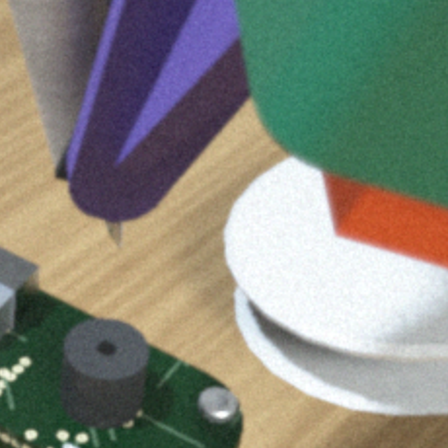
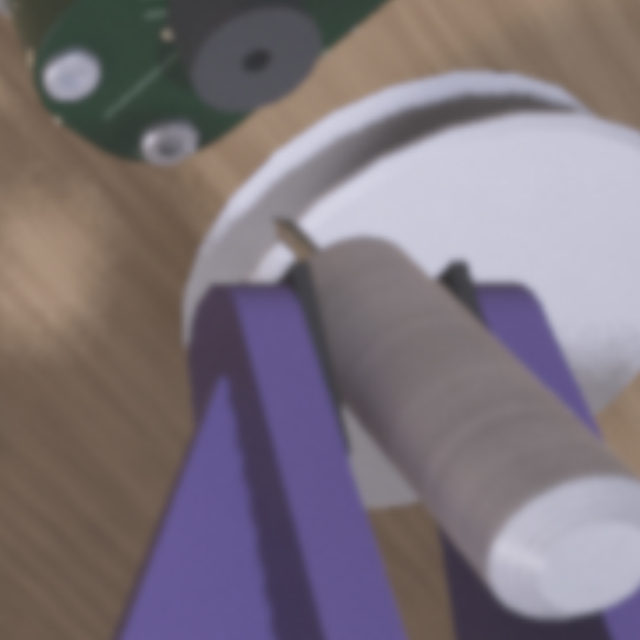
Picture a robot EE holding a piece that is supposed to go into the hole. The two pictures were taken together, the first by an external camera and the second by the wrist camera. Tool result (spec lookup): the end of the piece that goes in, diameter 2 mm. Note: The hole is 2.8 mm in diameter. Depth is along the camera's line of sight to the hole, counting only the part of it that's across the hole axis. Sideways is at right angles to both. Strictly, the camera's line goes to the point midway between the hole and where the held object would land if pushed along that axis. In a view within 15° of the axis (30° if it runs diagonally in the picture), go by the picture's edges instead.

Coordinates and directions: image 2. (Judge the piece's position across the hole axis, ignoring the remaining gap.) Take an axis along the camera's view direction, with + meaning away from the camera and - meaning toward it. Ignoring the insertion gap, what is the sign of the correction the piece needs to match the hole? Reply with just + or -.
+
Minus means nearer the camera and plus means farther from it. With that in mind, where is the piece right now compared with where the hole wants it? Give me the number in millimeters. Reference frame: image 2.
-3.6 mm
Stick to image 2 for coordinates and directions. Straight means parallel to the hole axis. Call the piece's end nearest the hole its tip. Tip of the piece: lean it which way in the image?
Right
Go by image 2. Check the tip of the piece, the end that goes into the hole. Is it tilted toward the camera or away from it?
Away from it
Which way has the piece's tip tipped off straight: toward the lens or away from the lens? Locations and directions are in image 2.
Away from the lens, by 12°.
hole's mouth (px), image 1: (106, 348)
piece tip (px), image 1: (119, 246)
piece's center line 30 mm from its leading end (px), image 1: (71, 51)
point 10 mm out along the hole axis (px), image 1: (112, 296)
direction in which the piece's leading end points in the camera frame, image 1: [0.22, 0.66, 0.72]
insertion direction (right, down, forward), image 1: [-0.04, 0.68, 0.73]
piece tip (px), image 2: (275, 217)
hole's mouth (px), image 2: (256, 61)
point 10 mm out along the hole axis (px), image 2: (288, 123)
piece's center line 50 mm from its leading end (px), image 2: (584, 555)
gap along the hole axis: 24.2 mm
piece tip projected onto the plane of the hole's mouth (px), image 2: (199, 57)
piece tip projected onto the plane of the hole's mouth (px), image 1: (105, 378)
